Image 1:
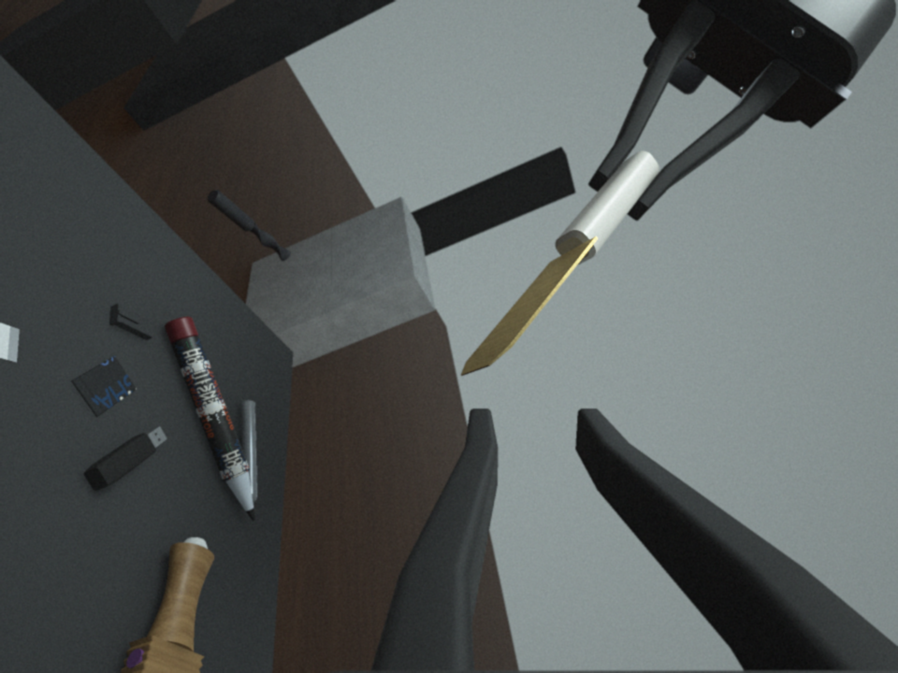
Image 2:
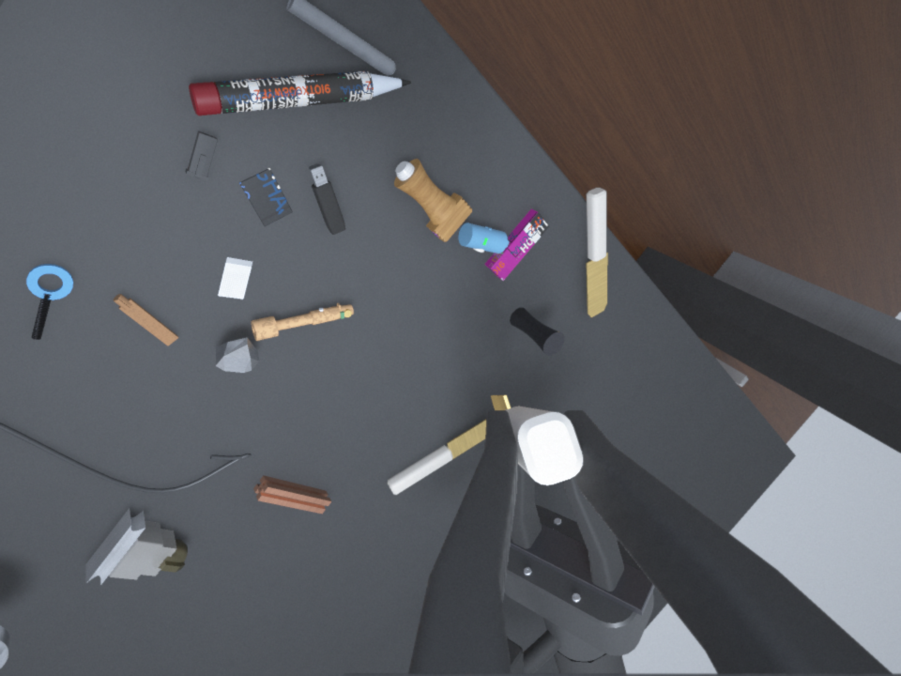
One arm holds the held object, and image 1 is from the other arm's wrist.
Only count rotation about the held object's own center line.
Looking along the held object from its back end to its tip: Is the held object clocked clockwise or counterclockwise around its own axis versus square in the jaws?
counterclockwise
